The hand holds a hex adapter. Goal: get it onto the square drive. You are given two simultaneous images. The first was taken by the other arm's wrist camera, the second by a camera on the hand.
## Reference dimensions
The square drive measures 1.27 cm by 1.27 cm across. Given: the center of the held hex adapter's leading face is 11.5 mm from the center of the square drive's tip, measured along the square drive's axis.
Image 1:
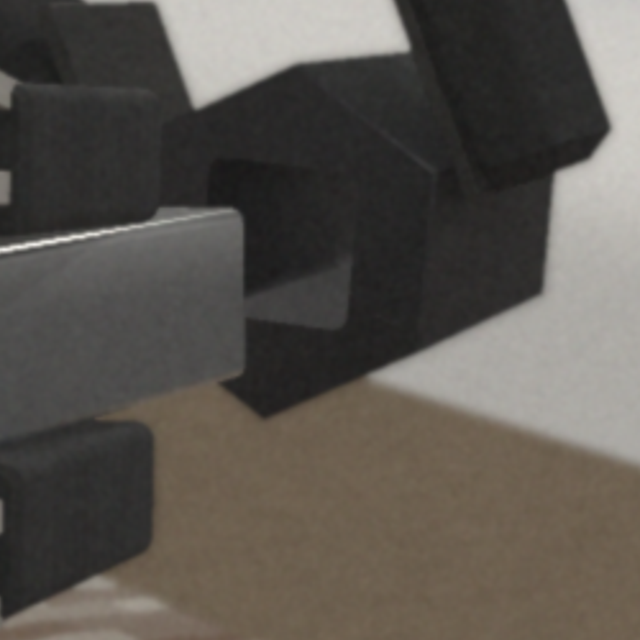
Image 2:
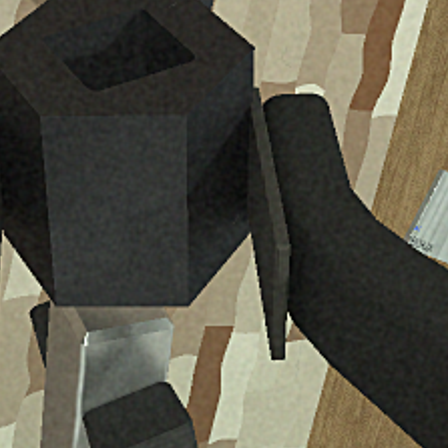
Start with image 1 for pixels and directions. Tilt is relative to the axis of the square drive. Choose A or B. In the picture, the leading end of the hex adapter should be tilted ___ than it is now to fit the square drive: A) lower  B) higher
B
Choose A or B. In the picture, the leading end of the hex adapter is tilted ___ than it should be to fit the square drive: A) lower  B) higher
A
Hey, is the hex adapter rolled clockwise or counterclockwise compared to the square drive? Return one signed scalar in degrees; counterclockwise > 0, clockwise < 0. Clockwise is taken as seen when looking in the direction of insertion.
+7
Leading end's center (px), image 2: [126, 235]
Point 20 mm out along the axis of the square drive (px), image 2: [125, 168]
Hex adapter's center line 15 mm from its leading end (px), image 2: [121, 136]
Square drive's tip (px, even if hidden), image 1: [181, 288]
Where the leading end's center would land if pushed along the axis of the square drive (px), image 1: [182, 262]
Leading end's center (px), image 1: [277, 243]
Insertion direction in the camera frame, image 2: [-0.08, 0.86, 0.50]
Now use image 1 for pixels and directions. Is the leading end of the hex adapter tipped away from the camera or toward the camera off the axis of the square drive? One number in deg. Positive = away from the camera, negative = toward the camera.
-7
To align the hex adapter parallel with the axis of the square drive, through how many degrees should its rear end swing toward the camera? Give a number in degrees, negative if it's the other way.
+7
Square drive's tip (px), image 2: [112, 298]
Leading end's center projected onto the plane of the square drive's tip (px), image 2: [118, 308]
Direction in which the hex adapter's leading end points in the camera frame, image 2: [0.03, 0.83, 0.56]
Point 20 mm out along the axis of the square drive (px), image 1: [339, 253]
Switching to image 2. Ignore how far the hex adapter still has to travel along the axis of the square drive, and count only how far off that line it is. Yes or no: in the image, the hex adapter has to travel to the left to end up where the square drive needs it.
Yes
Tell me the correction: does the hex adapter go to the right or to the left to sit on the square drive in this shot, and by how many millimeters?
To the left, 1 millimeter
